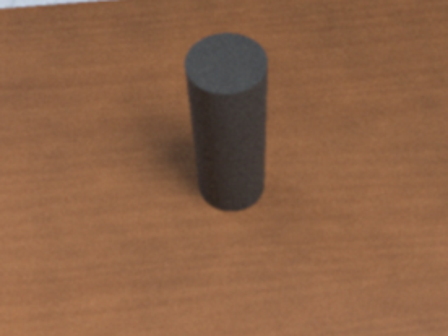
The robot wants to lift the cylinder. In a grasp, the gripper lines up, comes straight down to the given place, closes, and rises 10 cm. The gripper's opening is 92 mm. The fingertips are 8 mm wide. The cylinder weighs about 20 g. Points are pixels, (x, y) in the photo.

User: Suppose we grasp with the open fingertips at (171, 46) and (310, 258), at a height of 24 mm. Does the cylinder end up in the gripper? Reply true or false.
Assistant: true
